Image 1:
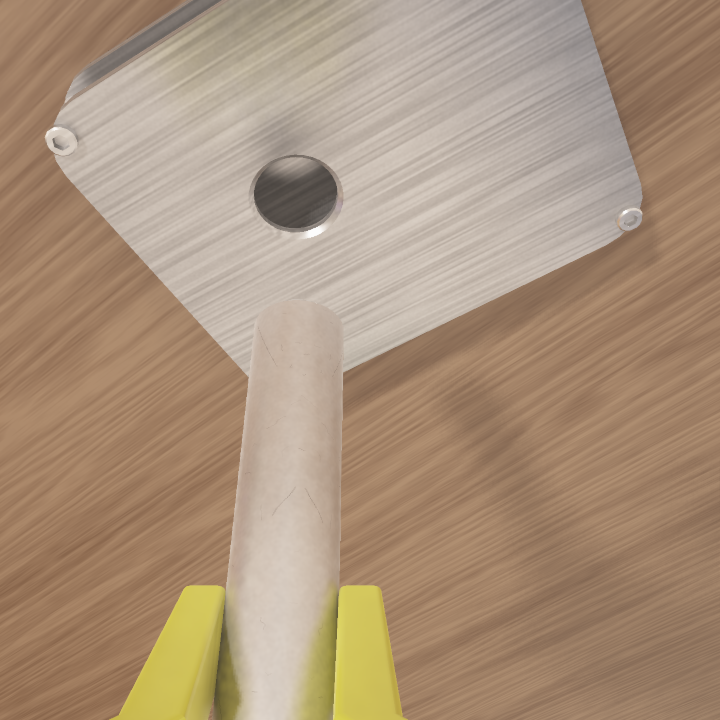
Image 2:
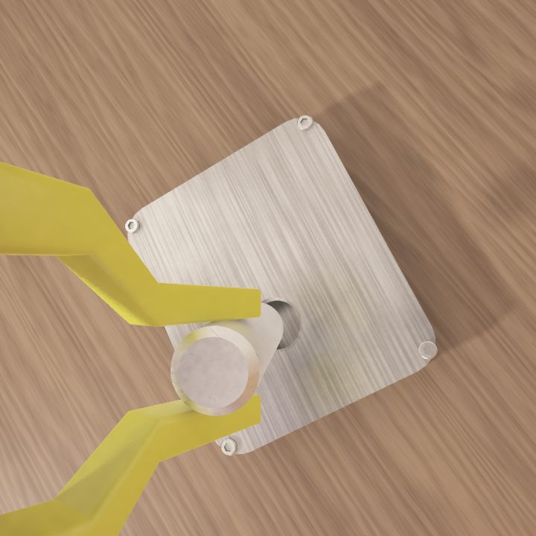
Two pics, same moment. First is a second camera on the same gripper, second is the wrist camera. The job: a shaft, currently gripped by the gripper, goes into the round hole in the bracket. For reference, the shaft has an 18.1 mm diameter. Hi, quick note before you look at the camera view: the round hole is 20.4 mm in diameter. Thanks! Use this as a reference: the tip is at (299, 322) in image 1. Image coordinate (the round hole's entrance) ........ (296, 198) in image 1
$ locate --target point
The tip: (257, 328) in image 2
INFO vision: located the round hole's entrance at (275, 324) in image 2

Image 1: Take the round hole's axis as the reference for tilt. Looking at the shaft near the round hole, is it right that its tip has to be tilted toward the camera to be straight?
No
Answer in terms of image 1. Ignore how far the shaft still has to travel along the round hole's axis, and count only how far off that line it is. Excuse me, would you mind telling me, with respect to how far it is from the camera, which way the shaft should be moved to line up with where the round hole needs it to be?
Nearer the camera
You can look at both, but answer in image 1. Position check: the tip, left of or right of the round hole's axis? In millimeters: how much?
left, 1.9 mm
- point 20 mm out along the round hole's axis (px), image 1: (301, 243)
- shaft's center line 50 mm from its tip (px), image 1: (285, 551)
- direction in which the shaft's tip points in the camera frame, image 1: [0.00, -0.79, 0.61]
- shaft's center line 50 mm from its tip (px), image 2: (237, 348)
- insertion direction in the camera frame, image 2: [0.28, 0.11, 0.95]
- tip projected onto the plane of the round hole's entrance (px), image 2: (287, 329)
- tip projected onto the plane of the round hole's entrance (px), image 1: (290, 217)
